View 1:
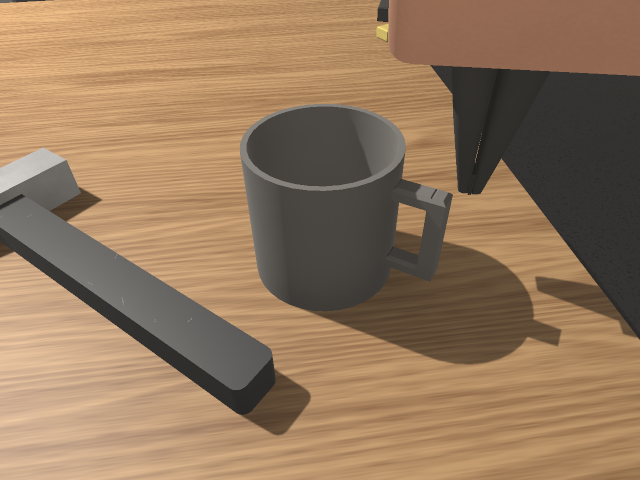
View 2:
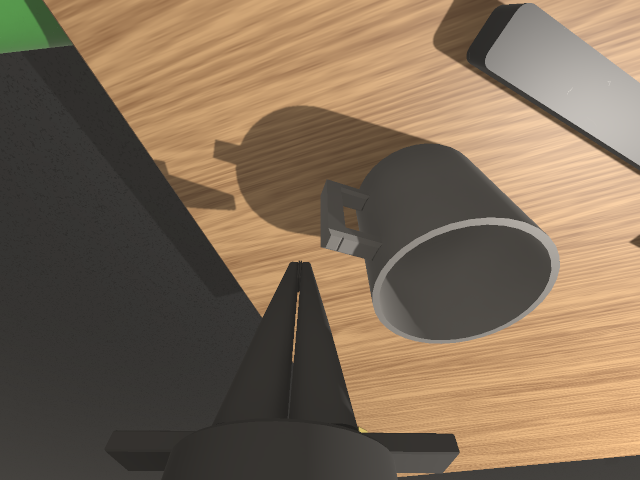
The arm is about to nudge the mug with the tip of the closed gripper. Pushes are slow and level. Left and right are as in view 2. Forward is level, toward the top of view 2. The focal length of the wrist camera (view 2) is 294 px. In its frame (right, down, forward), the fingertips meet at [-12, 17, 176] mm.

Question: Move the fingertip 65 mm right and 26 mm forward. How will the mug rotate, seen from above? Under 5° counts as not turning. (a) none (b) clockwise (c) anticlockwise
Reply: b
